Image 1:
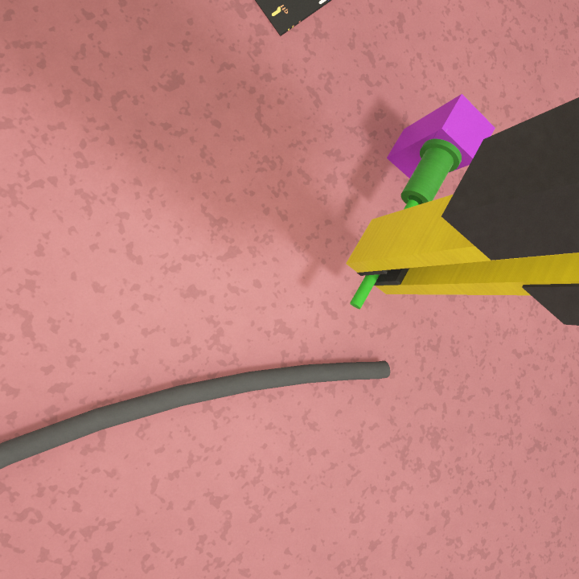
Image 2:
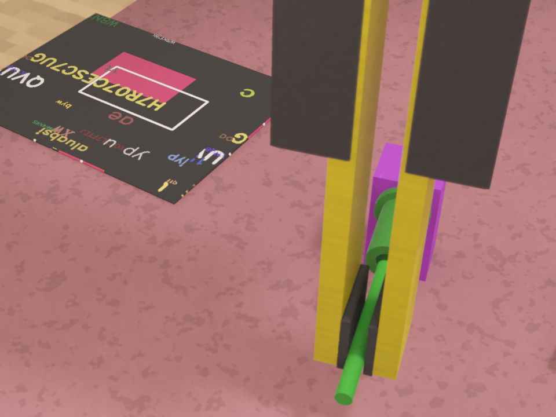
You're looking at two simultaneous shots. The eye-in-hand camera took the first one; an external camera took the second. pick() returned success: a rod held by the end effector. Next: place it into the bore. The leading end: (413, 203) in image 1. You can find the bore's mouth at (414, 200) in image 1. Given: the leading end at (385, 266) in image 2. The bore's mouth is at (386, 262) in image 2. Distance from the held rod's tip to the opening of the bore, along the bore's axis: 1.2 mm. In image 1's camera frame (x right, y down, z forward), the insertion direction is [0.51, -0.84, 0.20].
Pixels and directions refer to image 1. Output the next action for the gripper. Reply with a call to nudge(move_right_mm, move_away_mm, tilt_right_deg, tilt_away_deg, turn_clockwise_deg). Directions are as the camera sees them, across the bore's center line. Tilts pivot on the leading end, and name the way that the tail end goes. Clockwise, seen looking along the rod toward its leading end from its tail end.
nudge(-0.1, 0.0, 0, 0, 0)
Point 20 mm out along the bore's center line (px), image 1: (388, 246)
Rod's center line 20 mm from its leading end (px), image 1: (387, 249)
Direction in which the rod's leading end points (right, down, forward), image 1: [0.51, -0.84, 0.20]
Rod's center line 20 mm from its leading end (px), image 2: (367, 323)
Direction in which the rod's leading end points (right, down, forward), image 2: [0.29, -0.61, 0.73]
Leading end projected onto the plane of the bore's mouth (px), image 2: (386, 263)
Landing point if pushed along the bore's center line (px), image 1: (415, 200)
